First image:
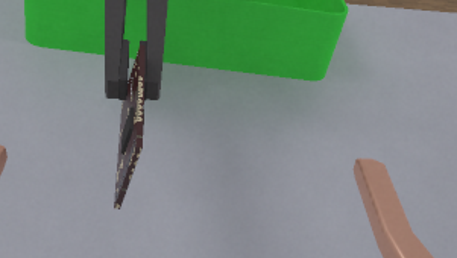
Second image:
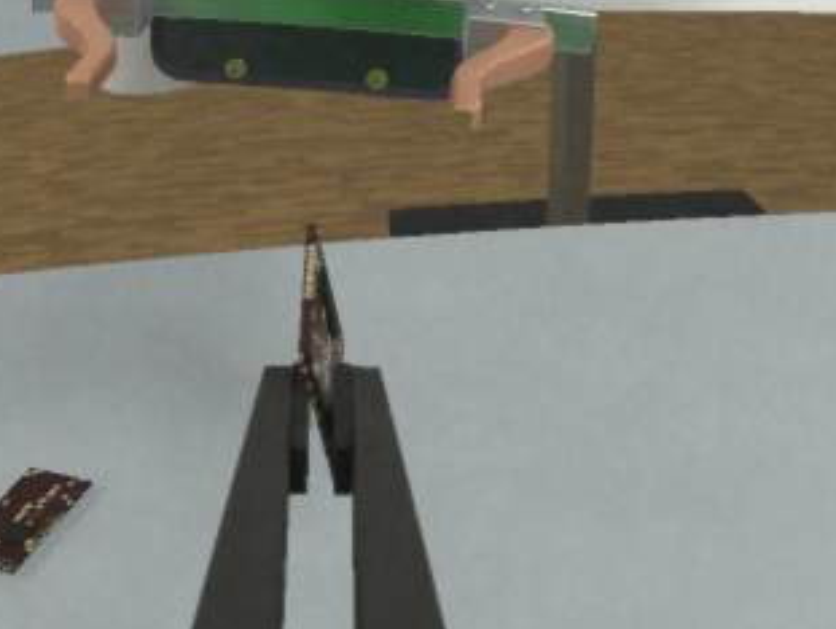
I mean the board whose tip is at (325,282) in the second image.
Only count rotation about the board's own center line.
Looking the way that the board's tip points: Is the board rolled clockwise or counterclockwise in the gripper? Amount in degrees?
13° counterclockwise
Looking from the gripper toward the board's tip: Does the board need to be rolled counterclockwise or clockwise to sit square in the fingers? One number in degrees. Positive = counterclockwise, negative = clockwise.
-13
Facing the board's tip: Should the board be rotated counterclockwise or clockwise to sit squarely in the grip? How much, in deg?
13° counterclockwise
